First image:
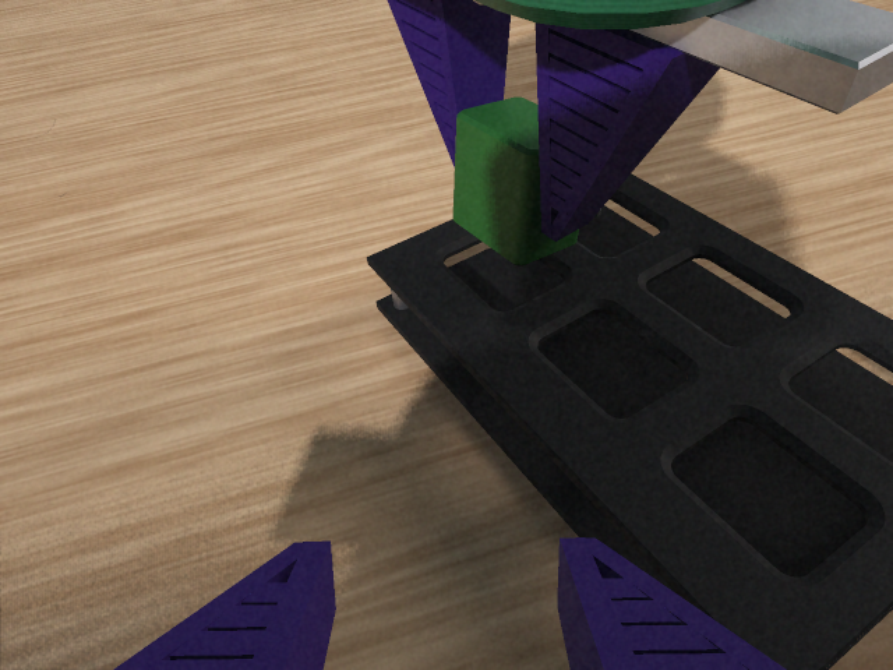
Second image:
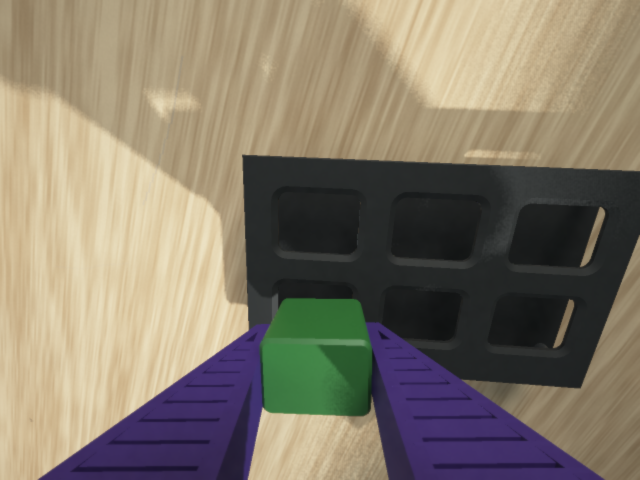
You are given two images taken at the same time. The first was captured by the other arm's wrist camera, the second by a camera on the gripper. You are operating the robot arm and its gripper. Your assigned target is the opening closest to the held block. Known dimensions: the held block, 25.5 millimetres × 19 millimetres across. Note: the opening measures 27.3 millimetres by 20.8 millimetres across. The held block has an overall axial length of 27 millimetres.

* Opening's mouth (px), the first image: [501, 264]
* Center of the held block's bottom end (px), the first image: [513, 232]
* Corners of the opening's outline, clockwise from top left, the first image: [437, 254], [503, 224], [570, 275], [500, 311]
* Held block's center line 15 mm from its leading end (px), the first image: [519, 173]
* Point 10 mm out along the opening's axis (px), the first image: [500, 231]
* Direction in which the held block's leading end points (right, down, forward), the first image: [-0.03, 0.77, 0.64]
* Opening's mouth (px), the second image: [314, 311]
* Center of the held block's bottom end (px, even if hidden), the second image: [321, 325]
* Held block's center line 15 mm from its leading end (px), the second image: [318, 351]
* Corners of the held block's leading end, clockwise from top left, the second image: [284, 300], [358, 300], [357, 351], [285, 349]
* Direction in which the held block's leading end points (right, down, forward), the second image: [0.06, -0.14, 0.99]
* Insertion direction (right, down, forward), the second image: [0.06, -0.27, 0.96]
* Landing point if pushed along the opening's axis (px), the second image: [322, 308]
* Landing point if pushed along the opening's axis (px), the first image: [513, 268]
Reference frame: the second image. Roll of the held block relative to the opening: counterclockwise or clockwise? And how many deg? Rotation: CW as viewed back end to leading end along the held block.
3 degrees counterclockwise
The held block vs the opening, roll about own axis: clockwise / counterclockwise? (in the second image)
Counterclockwise
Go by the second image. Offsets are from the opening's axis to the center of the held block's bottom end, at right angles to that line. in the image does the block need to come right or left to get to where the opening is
left
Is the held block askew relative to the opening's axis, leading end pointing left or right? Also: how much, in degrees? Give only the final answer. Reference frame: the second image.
1 degree right
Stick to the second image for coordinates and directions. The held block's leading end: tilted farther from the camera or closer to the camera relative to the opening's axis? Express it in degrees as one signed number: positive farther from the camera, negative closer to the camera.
+8
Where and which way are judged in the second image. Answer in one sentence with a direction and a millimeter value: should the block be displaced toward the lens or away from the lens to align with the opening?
It should be displaced 1.6 mm away from the lens.
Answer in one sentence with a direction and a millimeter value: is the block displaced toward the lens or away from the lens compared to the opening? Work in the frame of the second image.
It is displaced 1.6 mm toward the lens.
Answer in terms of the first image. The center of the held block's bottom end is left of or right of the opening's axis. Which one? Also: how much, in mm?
2.9 mm right
